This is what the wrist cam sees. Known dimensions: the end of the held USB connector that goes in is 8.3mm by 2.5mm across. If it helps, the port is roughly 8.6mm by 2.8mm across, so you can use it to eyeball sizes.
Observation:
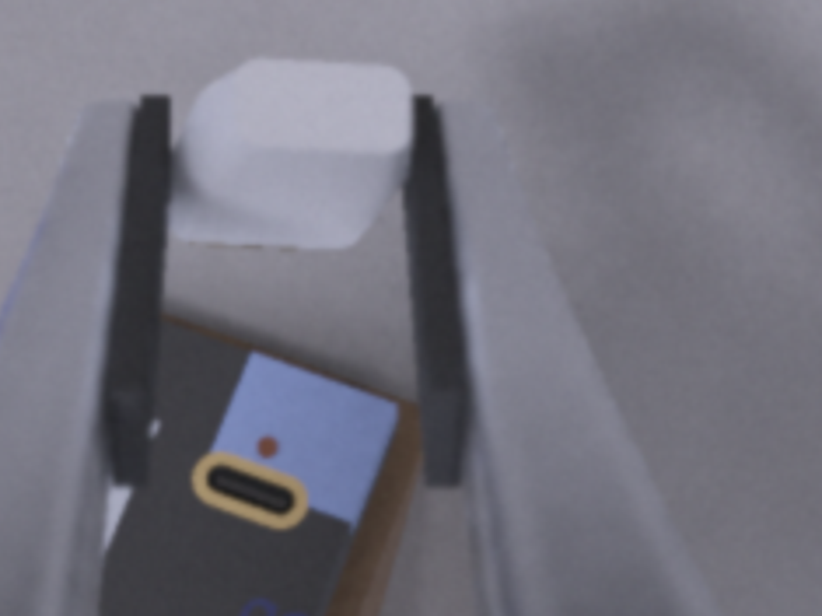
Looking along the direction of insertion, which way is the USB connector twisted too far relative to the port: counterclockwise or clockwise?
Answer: counterclockwise

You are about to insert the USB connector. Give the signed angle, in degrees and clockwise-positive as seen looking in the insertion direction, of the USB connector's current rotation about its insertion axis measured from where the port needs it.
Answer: -22°

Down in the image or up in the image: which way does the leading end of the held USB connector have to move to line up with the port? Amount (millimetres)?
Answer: 2 mm up

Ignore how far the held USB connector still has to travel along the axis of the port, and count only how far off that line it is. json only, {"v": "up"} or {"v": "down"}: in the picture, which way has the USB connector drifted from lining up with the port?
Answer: {"v": "down"}

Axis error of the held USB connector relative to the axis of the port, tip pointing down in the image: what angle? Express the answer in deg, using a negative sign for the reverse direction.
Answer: -5

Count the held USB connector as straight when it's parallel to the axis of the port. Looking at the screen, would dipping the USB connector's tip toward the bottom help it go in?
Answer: Yes

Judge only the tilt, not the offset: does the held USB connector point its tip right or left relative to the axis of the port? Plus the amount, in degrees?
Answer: 13° left

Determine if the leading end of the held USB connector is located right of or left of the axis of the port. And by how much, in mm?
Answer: 5 mm right
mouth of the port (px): [250, 490]
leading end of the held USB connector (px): [244, 229]
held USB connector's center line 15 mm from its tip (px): [288, 160]

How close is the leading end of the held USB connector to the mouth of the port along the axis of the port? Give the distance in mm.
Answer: Unclear when looking along the axis: roughly 62 to 86 mm. A look from the side would settle it.
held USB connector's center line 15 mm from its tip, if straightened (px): [226, 137]
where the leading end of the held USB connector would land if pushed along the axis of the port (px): [301, 516]
